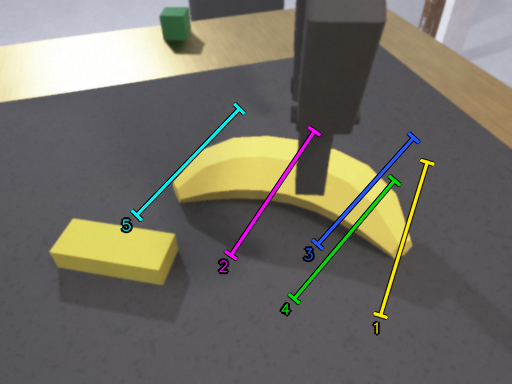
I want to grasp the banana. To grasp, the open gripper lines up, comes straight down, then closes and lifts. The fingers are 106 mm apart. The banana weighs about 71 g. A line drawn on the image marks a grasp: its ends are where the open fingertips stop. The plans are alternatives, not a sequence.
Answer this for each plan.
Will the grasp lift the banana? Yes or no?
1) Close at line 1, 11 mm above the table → No
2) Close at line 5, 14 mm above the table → No
